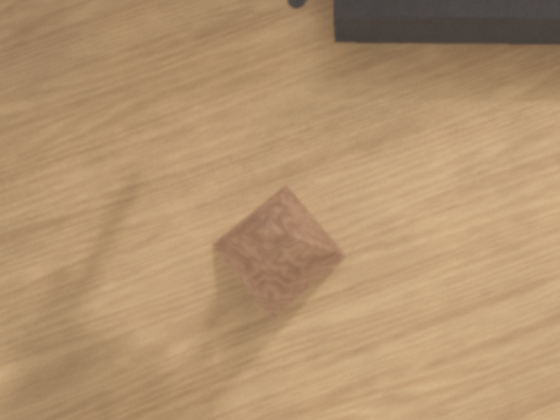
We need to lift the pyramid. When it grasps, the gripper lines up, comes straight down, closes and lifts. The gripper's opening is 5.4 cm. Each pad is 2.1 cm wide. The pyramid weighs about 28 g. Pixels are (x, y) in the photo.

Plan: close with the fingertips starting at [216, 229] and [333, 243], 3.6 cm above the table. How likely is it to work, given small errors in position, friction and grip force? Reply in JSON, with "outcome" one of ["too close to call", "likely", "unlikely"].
{"outcome": "too close to call"}
